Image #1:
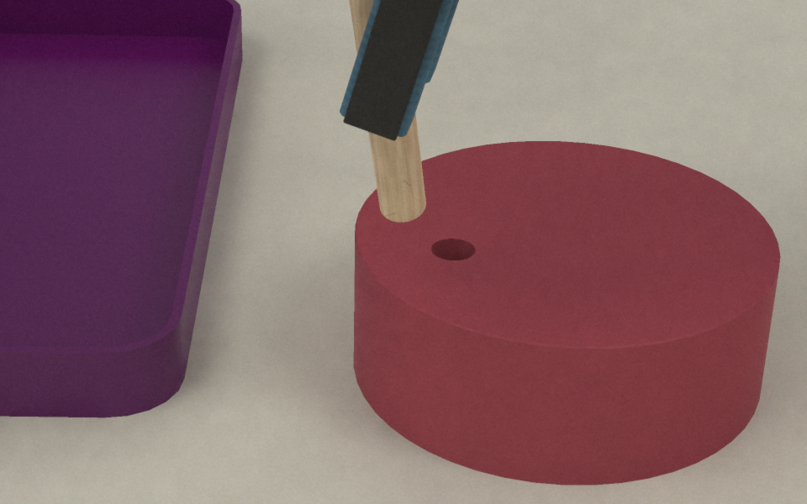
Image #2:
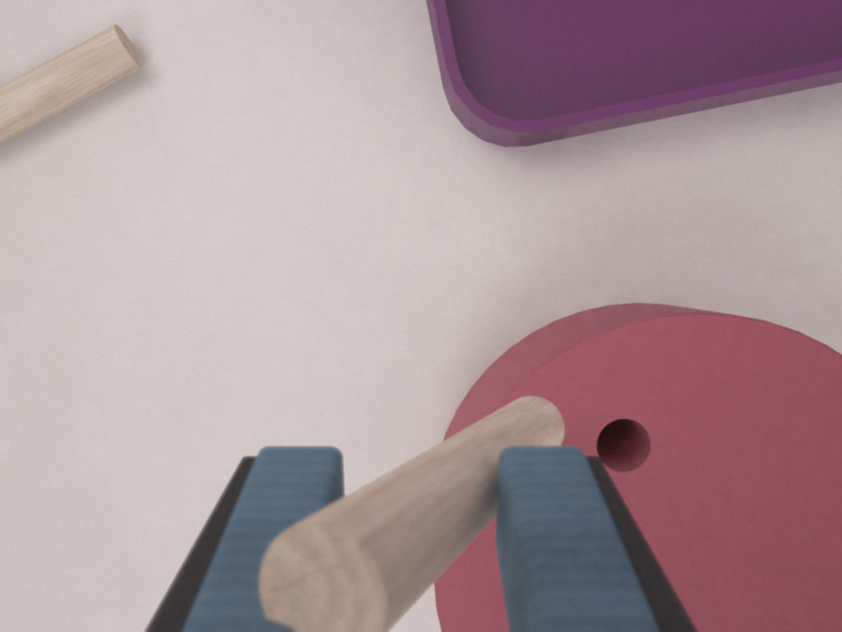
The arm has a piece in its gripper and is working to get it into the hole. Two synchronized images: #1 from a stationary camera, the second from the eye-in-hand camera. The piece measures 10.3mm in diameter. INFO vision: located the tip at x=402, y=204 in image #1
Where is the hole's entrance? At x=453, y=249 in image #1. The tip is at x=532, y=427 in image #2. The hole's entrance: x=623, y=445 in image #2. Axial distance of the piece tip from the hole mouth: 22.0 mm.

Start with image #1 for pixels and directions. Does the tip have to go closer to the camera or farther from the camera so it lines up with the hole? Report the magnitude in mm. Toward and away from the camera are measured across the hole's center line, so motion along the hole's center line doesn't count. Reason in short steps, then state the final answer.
Image #1: tip at x=402, y=204, hole at x=453, y=249
Image #2: tip at x=532, y=427, hole at x=623, y=445
Let g be the gap along the axis, d the offset away from image #1's camera, and s the offset to the right in image #1
s ≈ -11.8 mm
In image #1 it looks 9.4 mm out along the axis: 0.87 g + 0.49 d + 0.01 s = 9.4
In image #2 it looks 7.5 mm across the axis (down is positive): -0.77 d + 0.64 s = 7.5
Solving: g = 22.0 mm, d = -19.5 mm
Final answer: Farther, 19.5 mm
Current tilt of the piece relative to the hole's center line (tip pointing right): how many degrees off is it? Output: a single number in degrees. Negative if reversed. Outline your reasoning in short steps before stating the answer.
Tip at x=402, y=204
10 mm back along its center line: x=398, y=174
If it were straight, that would be at x=403, y=163
The difference has a component of 4.5 px left
At about 4.62 px/mm, that's 4.5 / 4.62 = 1.0 mm
Its tail end leans asin(1.0 / 10) = 6° that way, so its tip points right
Final answer: 6
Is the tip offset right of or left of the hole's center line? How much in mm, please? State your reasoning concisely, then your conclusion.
Tip at x=402, y=204, hole at x=453, y=249
Gap along the axis ≈ 22.0 mm
Pushed straight in, it lands at x=400, y=290
Its miss has a component of 51.1 px left
Scale that way ≈ 4.32 px/mm
Offset = 51.1 / 4.32 = 11.8 mm
Final answer: Left, 11.8 mm
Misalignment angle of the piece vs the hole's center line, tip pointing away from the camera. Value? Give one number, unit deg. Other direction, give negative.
21
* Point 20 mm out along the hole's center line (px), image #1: x=456, y=174
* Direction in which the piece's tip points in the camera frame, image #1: [0.09, 0.63, 0.77]
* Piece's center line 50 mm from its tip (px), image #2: x=415, y=520
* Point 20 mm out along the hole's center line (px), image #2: x=658, y=476
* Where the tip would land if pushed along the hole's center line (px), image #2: x=514, y=401
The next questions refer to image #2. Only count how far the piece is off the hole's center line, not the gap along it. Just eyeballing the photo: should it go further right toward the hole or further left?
It should go further right.
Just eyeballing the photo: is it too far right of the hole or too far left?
It's too far left.
